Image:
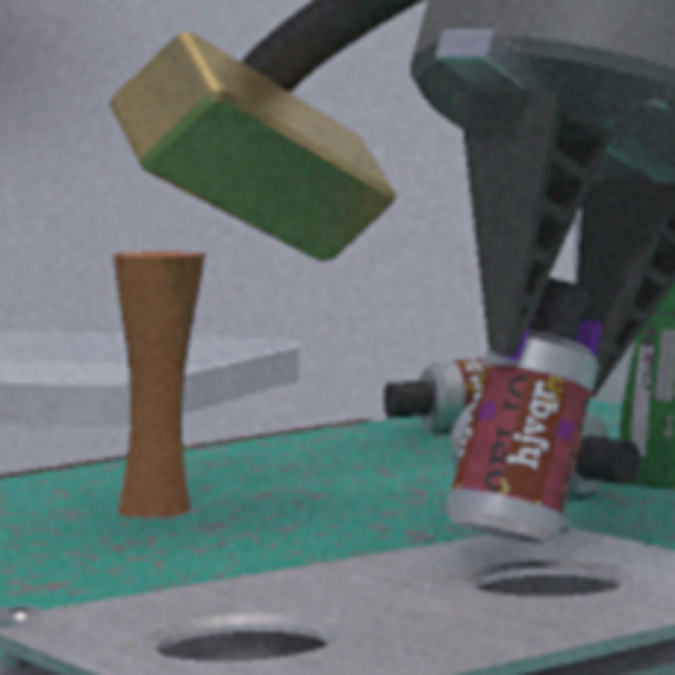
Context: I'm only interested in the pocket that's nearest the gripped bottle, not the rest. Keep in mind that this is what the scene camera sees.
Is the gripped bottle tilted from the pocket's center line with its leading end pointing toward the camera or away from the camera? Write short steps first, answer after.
If it were straight, the gripped bottle would be seen about 79° from end-on
It's seen about 96° from end-on
Its rear end leans 96 - 79 = 17° away from the camera, so its leading end points toward the camera
So: toward

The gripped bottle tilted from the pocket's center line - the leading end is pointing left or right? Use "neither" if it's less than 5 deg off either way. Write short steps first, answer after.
Leading end at (499, 532)
30 mm back along its center line: (537, 380)
If it were straight, that would be at (501, 375)
The difference has a component of 35.2 px right
At about 5.22 px/mm, that's 35.2 / 5.22 = 6.7 mm
Its rear end leans asin(6.7 / 30) = 13° that way, so its leading end points left
So: left

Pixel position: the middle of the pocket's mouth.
(549, 577)

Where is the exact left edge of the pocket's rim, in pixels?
(475, 578)

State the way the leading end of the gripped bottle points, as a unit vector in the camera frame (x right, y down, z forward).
[-0.20, 0.92, -0.33]

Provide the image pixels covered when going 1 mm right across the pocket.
5.5

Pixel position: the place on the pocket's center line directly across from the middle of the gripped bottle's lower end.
(549, 547)

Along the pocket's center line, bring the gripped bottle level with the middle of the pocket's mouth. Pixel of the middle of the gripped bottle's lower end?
(498, 562)
